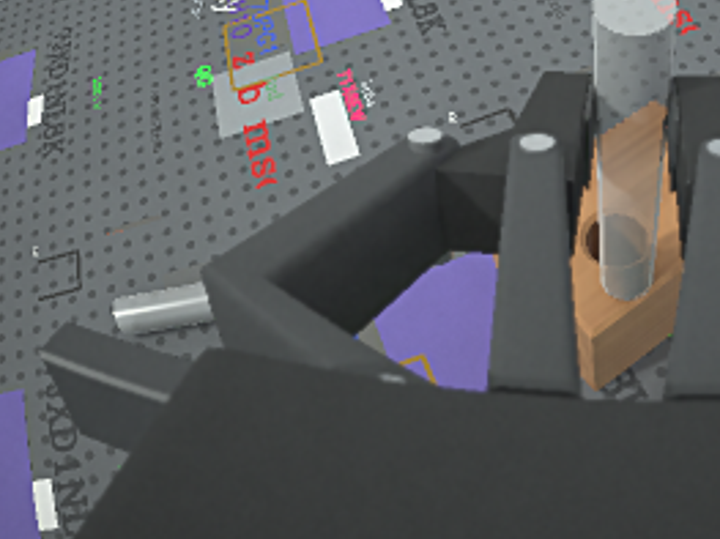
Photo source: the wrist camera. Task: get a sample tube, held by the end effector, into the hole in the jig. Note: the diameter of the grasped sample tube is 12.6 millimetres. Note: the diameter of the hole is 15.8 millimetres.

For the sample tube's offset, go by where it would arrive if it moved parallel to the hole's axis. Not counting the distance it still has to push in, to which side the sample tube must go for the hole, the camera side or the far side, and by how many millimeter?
To the far side, 11.9 mm.
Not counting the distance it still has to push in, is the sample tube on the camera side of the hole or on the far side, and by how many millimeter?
On the camera side, 11.9 mm.
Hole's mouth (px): [616, 237]
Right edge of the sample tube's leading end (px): [650, 279]
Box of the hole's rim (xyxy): [585, 211, 648, 264]
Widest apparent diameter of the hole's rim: 63 px
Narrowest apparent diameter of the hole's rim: 53 px
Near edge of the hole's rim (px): [616, 264]
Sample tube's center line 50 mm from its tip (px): [630, 166]
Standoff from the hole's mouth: 0.0001 m
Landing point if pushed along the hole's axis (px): [626, 279]
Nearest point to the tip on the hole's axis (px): [616, 237]
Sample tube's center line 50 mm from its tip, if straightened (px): [630, 166]
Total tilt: 0 degrees
